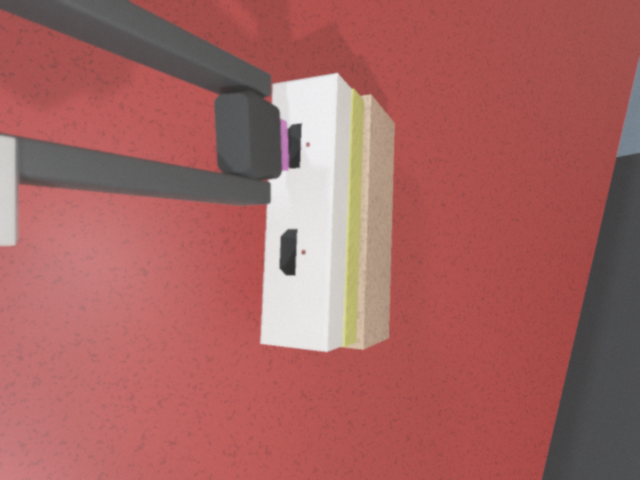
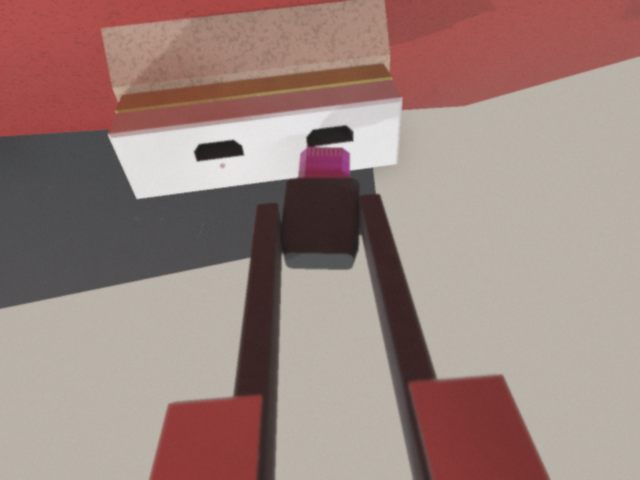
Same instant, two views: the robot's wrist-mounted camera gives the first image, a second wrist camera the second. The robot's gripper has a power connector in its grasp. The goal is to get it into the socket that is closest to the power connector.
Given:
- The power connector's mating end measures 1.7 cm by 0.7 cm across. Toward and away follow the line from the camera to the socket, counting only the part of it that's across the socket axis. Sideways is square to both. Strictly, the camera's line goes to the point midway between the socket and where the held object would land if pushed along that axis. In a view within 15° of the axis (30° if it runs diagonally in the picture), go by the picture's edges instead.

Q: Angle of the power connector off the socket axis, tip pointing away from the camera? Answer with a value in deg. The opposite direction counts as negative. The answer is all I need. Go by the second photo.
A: -11
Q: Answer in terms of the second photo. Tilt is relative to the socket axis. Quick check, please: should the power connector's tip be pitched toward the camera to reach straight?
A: No
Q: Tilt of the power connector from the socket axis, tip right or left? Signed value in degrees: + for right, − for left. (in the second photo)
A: 14
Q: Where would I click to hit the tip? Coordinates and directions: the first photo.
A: [278, 146]
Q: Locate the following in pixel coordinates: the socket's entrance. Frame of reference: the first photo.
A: [292, 146]
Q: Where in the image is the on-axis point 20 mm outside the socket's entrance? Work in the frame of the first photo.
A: [264, 129]
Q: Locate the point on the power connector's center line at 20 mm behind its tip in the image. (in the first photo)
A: [259, 141]
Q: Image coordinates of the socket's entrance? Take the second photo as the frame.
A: [329, 135]
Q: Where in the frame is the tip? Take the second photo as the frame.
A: [325, 153]
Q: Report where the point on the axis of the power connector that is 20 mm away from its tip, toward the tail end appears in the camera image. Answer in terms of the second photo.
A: [322, 201]
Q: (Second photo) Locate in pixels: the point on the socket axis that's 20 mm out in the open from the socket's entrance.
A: [339, 167]
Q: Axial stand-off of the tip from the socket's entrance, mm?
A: 10.7 mm
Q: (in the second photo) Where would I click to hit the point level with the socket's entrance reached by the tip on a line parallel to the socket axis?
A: [320, 137]
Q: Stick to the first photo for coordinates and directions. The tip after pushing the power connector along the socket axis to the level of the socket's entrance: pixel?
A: [292, 154]
